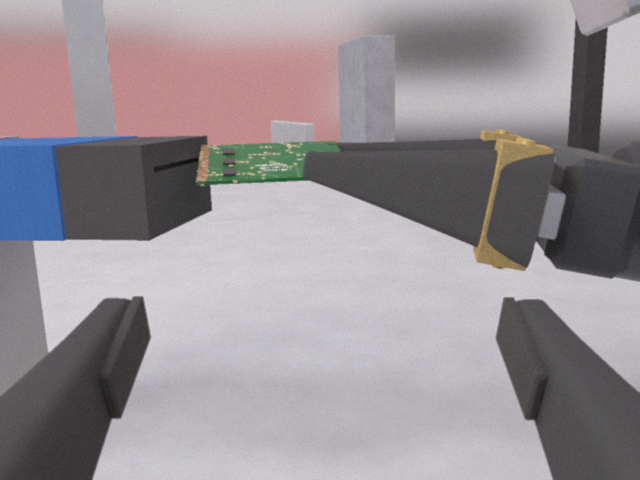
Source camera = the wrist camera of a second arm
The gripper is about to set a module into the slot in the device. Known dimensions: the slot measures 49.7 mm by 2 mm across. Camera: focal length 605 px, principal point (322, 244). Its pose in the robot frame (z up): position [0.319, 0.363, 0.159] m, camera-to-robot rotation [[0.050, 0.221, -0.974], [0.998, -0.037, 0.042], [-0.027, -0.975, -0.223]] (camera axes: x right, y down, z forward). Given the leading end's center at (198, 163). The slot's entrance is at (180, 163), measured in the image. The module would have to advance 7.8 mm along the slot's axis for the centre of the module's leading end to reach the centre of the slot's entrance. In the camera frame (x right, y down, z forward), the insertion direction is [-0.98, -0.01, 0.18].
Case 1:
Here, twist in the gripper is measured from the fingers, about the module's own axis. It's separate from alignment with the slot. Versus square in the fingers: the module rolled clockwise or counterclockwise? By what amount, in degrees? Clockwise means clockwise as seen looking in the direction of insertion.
counterclockwise, 13°
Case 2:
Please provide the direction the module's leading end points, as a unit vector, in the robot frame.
[0.10, -1.00, 0.00]
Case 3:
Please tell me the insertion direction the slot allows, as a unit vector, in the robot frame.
[-0.23, -0.97, 0.00]
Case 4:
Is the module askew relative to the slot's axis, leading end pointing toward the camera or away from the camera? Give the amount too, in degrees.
toward, 19°
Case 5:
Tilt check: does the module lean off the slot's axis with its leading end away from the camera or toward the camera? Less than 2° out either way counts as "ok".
toward
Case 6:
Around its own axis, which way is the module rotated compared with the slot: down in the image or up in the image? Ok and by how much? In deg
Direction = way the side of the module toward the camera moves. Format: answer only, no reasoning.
down, 13°
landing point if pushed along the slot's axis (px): (180, 163)
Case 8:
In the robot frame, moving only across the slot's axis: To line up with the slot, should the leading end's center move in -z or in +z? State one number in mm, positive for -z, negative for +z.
-0.1
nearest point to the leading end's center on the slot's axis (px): (198, 163)
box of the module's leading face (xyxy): [196, 145, 200, 185]
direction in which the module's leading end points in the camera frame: [-0.99, 0.06, -0.14]
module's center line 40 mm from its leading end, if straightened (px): (292, 162)
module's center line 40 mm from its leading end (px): (294, 160)
